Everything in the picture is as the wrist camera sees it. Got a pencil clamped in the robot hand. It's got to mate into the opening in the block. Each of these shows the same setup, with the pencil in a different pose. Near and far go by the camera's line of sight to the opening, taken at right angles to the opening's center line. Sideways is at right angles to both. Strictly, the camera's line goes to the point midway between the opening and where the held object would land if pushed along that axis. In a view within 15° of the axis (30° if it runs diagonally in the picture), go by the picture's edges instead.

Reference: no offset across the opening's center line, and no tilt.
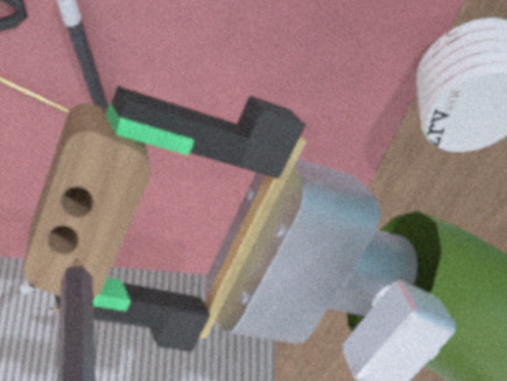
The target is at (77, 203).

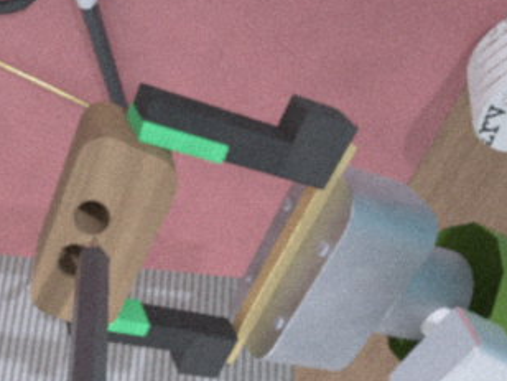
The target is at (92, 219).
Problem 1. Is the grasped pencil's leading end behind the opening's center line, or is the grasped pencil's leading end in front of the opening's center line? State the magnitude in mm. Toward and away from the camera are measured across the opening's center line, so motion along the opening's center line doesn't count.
2.3 mm behind

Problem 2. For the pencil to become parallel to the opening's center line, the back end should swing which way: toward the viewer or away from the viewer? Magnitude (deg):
2° toward

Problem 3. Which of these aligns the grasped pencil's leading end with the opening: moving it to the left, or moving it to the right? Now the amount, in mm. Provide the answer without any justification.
0.8 mm left

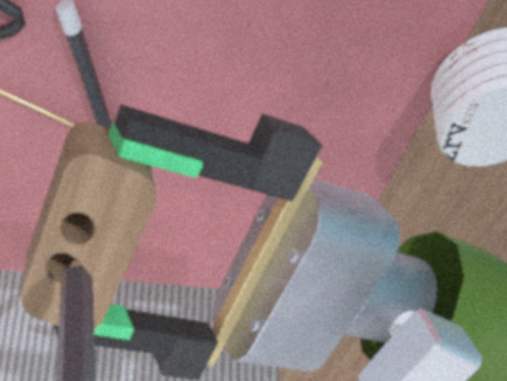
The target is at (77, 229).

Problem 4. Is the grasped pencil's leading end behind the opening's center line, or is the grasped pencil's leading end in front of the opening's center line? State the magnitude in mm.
0.1 mm behind

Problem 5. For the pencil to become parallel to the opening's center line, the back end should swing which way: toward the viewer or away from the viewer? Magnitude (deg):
0°

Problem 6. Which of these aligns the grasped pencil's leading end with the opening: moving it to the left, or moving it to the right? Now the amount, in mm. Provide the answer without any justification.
0.2 mm right

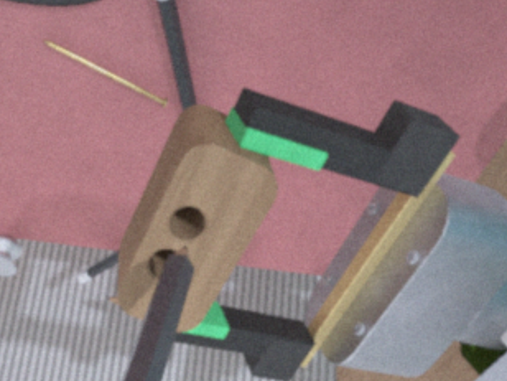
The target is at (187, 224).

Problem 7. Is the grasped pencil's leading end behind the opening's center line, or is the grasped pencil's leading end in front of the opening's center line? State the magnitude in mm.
2.3 mm behind

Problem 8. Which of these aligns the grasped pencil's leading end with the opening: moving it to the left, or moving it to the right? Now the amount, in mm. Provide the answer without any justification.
1.5 mm right

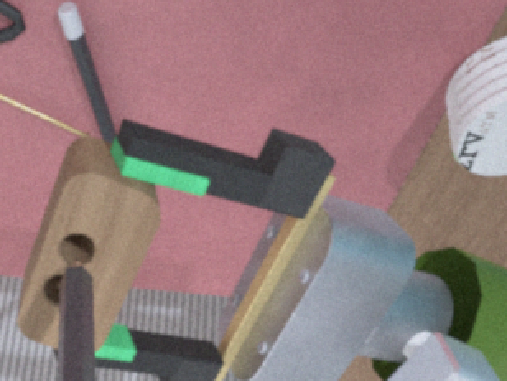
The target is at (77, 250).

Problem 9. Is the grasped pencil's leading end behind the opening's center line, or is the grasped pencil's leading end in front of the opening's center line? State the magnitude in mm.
0.0 mm

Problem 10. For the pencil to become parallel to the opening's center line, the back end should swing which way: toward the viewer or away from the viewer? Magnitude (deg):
0°

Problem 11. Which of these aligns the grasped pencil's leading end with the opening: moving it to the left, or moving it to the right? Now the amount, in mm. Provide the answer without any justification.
0.1 mm right

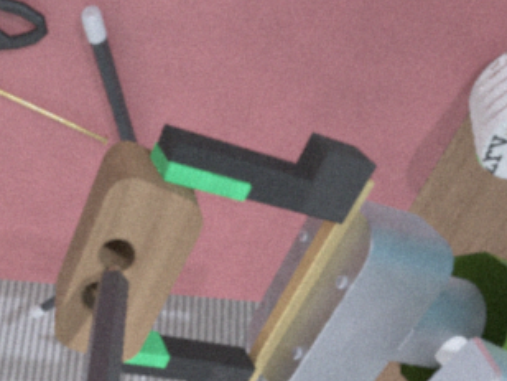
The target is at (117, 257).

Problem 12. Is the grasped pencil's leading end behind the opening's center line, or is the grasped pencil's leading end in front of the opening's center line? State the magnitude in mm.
1.3 mm behind

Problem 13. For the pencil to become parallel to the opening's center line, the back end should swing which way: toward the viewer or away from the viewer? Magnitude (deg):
1° away

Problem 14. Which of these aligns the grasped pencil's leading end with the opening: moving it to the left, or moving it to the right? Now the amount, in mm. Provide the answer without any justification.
0.8 mm right

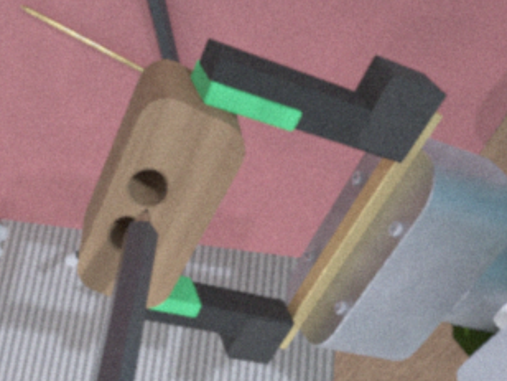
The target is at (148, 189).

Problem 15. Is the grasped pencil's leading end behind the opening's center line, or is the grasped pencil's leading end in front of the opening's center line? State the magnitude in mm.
6.0 mm behind

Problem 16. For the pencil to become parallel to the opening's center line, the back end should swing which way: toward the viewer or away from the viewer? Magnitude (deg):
5° toward

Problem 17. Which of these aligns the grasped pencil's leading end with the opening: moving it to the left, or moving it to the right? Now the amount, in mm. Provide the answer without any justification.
0.7 mm right

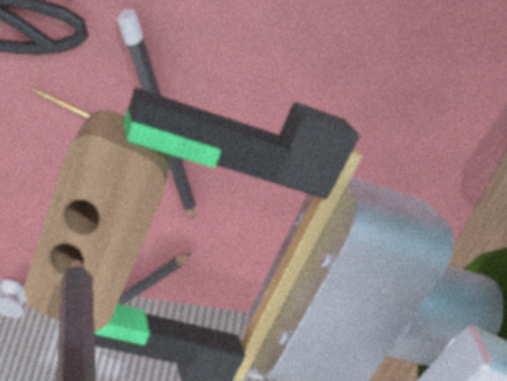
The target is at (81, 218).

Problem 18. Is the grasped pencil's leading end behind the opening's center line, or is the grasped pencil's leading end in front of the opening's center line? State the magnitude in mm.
8.7 mm behind

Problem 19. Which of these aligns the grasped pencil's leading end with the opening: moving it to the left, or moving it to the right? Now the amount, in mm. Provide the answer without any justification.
4.0 mm left
